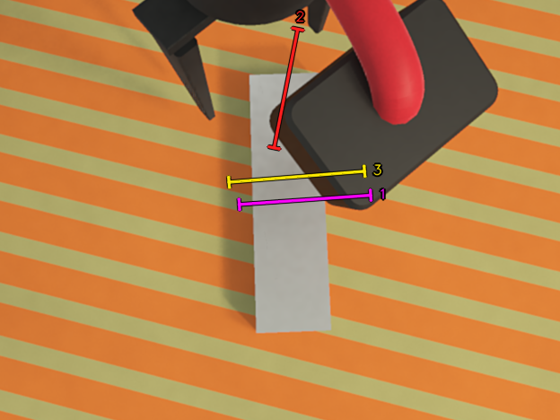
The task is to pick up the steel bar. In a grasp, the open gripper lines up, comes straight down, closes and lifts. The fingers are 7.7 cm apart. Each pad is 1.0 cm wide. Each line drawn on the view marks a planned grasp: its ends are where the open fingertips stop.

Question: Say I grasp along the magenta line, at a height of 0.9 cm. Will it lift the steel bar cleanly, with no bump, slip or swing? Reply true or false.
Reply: true
